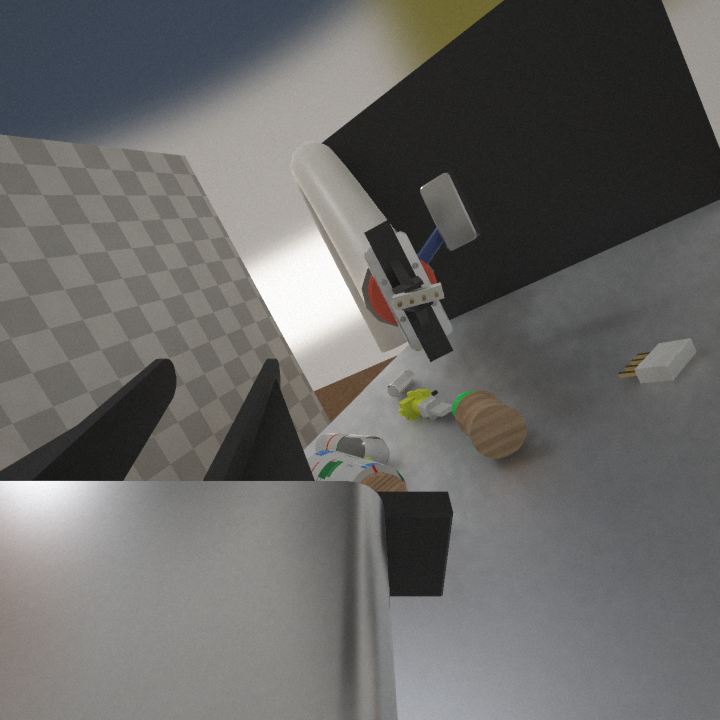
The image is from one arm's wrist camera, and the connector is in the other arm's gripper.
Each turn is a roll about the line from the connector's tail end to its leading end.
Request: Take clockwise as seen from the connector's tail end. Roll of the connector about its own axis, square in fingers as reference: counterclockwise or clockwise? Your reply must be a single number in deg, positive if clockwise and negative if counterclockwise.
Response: -12
